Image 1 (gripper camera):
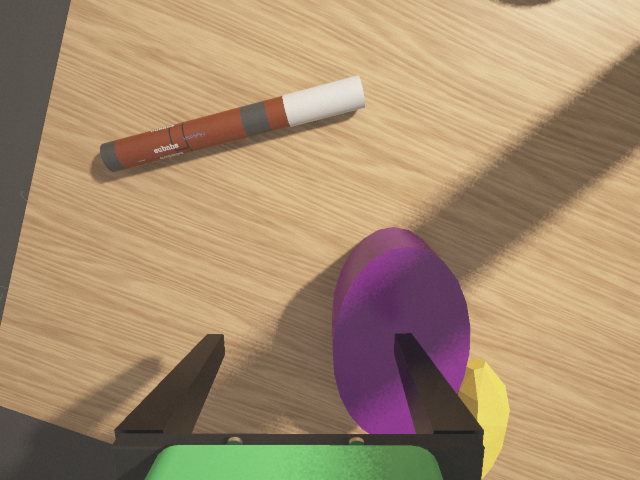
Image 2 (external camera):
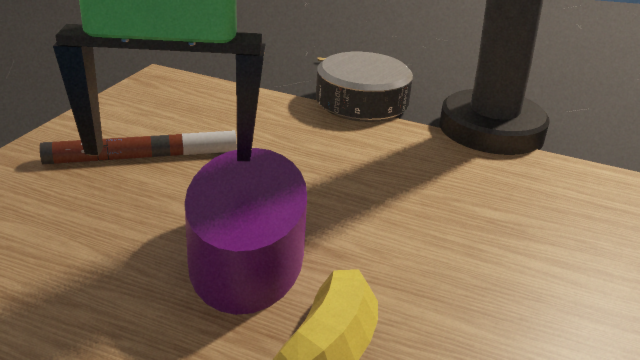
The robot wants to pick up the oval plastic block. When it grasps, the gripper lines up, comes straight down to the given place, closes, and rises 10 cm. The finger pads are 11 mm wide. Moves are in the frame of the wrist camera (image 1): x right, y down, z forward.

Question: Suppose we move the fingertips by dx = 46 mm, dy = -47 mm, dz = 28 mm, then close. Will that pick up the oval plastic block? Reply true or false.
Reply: false

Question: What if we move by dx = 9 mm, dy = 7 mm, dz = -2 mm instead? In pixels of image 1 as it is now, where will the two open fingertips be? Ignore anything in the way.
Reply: (243, 360) and (415, 360)

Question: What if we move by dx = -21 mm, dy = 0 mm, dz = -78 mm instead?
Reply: (75, 421) and (372, 422)
